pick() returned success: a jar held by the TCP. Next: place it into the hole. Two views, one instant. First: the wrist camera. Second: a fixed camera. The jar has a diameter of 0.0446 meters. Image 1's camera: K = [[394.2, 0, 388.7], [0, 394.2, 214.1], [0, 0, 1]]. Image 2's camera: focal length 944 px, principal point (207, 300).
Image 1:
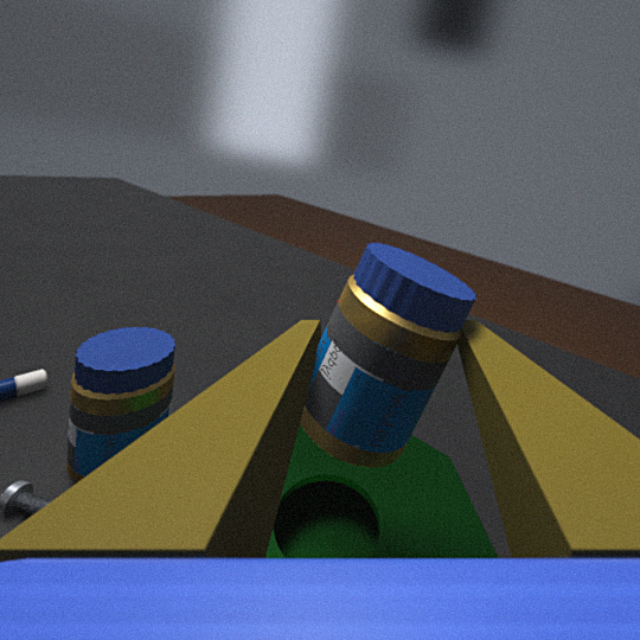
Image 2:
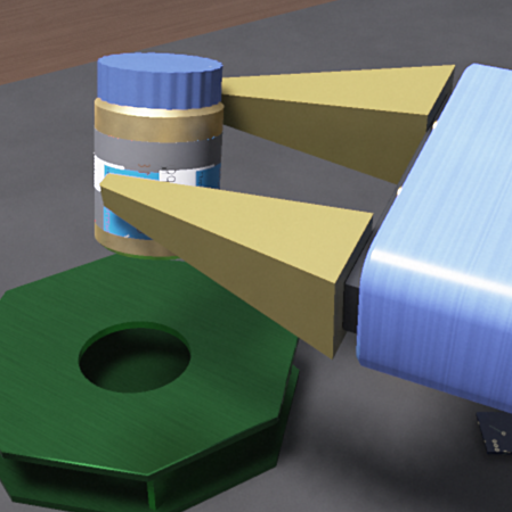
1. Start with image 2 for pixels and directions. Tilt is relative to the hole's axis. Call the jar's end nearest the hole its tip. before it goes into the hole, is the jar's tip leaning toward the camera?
yes
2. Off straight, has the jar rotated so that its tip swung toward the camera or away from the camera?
Toward the camera
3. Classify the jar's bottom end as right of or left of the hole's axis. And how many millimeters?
12 mm right
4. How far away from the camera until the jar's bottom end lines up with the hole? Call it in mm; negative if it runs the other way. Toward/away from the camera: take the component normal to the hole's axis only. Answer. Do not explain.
7
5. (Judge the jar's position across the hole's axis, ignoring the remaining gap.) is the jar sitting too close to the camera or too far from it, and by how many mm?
too close to the camera, 7 mm
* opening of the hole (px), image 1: (328, 518)
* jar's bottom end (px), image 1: (348, 421)
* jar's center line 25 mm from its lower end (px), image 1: (376, 363)
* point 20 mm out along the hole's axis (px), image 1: (335, 479)
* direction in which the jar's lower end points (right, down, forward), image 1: [-0.42, 0.90, 0.11]
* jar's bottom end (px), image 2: (156, 240)
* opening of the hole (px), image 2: (134, 355)
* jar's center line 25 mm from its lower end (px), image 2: (157, 174)
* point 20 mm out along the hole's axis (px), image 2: (131, 316)
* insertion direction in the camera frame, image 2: [0.03, 0.81, 0.59]
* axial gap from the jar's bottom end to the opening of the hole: 59 mm
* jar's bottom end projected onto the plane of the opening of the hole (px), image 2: (164, 364)
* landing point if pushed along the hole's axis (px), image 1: (323, 550)
